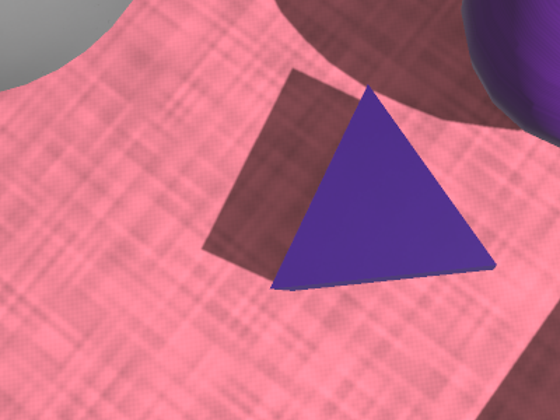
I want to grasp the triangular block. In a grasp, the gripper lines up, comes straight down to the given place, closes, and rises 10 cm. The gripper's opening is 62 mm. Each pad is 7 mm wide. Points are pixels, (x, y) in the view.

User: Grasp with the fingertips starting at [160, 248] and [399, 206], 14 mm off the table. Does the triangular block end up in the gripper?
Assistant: No.
